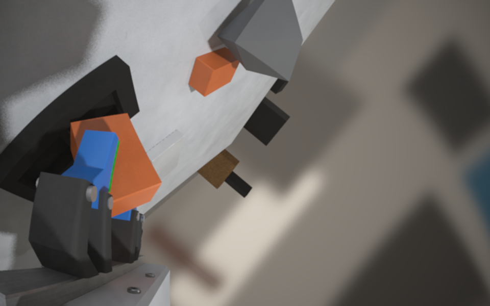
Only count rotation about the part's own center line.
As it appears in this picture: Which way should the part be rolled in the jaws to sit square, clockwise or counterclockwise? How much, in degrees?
counterclockwise, 28°
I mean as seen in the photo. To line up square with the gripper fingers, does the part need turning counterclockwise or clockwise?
counterclockwise
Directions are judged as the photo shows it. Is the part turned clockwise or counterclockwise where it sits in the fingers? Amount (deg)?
clockwise, 28°
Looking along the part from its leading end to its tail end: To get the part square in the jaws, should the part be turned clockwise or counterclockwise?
clockwise
